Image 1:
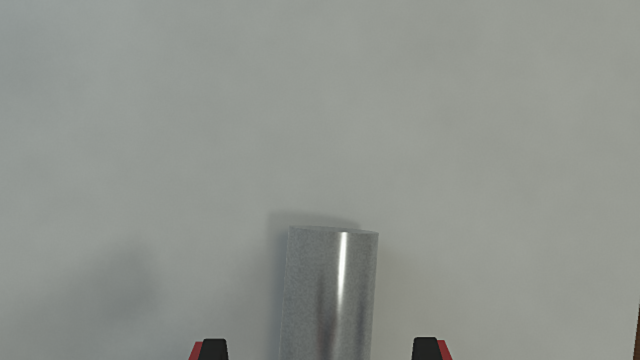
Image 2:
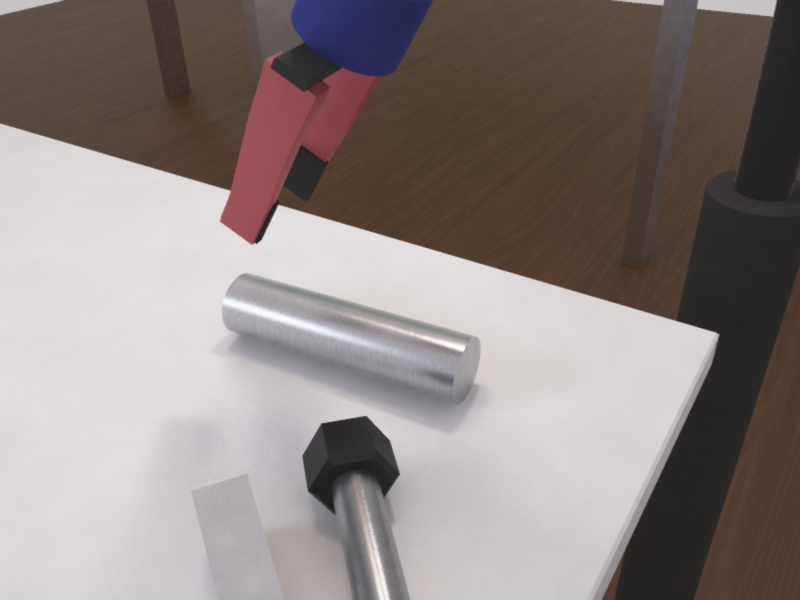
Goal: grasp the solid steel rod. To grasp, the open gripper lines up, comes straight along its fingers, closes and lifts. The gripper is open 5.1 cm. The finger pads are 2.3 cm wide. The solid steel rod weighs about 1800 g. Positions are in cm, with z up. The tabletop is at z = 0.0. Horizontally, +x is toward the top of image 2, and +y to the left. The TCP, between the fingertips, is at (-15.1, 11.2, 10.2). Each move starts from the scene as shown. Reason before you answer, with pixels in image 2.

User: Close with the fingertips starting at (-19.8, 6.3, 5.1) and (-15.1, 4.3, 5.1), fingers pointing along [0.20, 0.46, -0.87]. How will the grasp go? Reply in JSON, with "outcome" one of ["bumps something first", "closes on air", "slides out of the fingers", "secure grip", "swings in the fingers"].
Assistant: Open fingertips: (349, 321) and (385, 278)
Their height above the table: 5.1 cm
Way in: clear.
Between the pads: nothing. They close 0.4 cm short of it.
Answer: {"outcome": "closes on air"}

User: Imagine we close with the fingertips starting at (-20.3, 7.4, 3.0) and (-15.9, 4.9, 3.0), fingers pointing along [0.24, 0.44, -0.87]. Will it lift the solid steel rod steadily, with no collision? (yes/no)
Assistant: Open fingertips: (332, 356) and (376, 313)
Their height above the table: 3.0 cm
Way in: a finger hits the solid steel rod at (397, 316).
Answer: no
